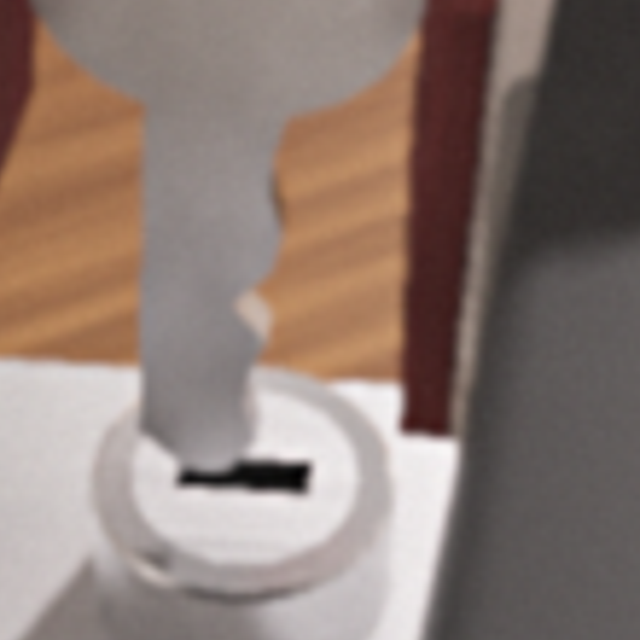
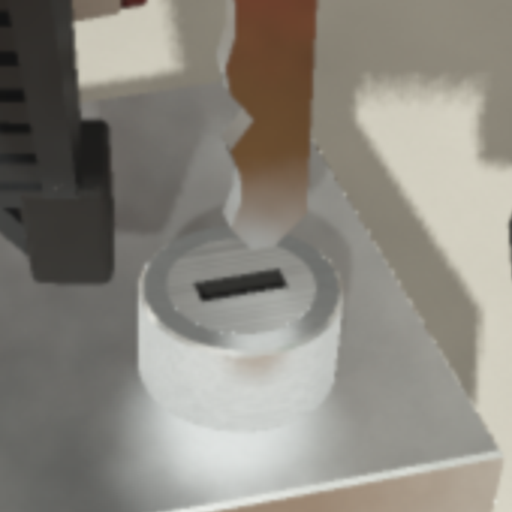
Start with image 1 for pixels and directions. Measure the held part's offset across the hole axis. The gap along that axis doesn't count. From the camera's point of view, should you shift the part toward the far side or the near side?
The far side
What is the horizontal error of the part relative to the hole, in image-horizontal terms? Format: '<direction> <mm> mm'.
left 2.4 mm
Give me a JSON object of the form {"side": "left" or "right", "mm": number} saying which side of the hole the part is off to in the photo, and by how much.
{"side": "left", "mm": 2.4}
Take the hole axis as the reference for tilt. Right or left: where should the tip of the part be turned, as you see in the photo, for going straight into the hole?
right
